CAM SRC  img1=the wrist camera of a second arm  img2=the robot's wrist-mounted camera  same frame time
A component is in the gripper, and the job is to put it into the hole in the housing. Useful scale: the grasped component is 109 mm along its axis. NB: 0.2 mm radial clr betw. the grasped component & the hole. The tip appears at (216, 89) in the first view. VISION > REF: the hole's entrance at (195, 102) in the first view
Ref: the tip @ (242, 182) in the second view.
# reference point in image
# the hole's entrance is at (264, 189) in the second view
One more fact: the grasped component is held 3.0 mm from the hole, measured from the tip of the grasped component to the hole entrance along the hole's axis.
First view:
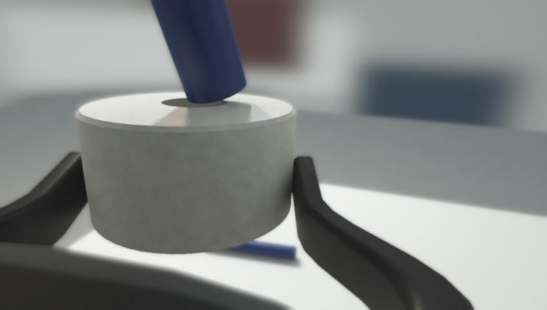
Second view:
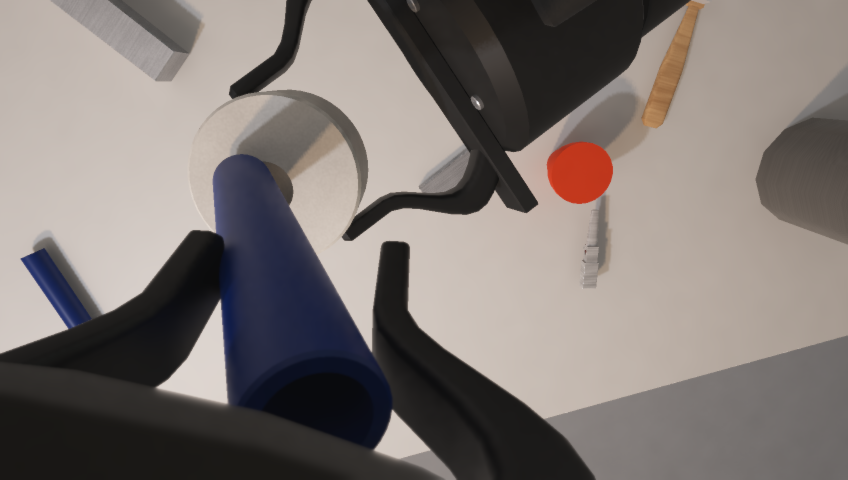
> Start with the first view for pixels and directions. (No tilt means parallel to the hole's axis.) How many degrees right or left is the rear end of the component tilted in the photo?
16° left.
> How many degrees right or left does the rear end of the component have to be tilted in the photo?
16° right.
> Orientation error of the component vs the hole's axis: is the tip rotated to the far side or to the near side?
far side
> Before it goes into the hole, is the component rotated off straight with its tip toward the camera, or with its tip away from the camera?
It's rotated with its tip away from the camera.
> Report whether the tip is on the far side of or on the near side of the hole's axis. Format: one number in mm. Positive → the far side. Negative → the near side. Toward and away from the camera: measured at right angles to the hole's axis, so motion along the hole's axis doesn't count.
1.7
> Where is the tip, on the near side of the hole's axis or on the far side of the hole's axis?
far side
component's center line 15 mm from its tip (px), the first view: (198, 30)
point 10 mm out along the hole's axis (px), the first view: (193, 61)
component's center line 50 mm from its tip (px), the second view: (259, 237)
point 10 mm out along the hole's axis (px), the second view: (254, 197)
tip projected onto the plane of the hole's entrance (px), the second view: (246, 180)
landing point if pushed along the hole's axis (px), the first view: (217, 101)
